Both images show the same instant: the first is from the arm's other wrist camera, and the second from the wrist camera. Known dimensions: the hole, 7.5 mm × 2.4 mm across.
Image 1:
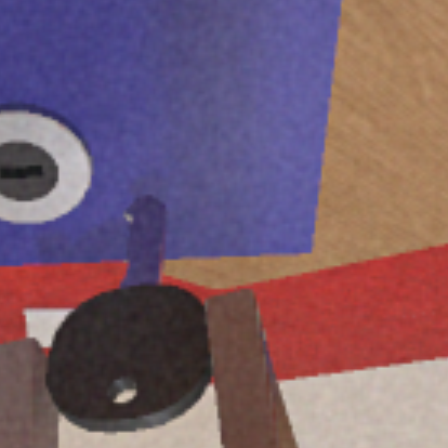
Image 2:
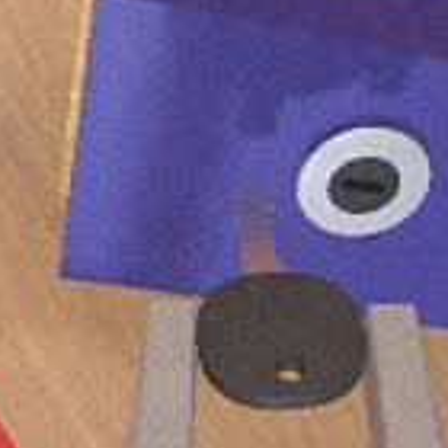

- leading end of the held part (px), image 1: [146, 199]
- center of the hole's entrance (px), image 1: [21, 172]
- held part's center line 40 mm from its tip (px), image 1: [124, 405]
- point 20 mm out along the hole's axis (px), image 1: [7, 254]
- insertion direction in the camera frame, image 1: [0.07, -0.76, 0.65]
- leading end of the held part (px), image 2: [250, 195]
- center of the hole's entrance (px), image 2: [363, 186]
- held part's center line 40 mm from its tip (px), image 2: [290, 383]
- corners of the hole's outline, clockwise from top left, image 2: [345, 177], [386, 184], [381, 194], [341, 188]
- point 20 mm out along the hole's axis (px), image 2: [382, 264]
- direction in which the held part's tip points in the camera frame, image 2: [-0.11, -0.73, 0.68]
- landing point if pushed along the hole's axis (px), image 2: [247, 164]
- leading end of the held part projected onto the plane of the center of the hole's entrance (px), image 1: [146, 167]
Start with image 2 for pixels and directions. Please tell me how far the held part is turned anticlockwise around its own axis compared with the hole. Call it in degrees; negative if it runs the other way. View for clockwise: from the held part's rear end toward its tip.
12
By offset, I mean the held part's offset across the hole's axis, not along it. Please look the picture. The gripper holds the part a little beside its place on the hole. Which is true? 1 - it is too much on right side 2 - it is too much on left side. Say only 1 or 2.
2
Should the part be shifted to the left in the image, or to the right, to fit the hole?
It should be shifted to the right.
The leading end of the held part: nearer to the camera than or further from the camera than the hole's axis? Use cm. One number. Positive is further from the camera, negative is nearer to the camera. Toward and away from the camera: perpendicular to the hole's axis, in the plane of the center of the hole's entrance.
-0.9
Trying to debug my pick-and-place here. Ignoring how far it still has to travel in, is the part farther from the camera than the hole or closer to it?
Closer
